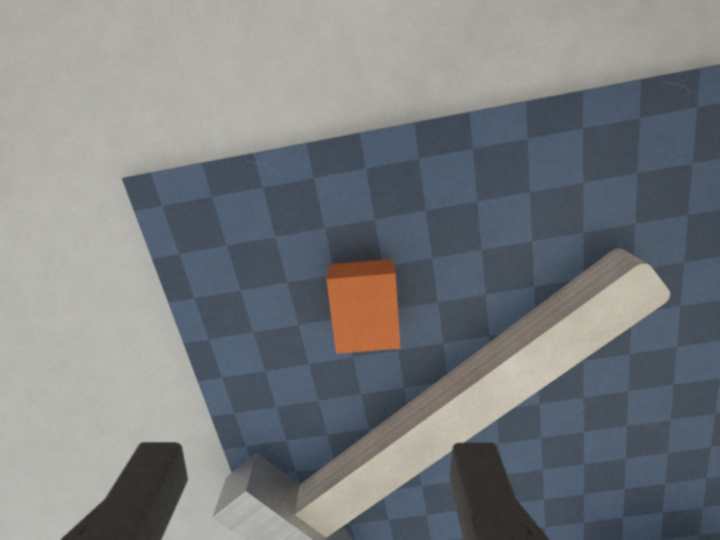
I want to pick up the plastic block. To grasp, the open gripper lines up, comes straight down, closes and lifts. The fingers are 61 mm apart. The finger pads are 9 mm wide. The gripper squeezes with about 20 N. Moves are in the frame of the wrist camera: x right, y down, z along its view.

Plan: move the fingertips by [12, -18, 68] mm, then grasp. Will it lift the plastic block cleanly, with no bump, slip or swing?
No.

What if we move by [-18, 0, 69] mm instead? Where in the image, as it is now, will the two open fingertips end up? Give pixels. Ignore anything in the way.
[207, 385] and [366, 385]
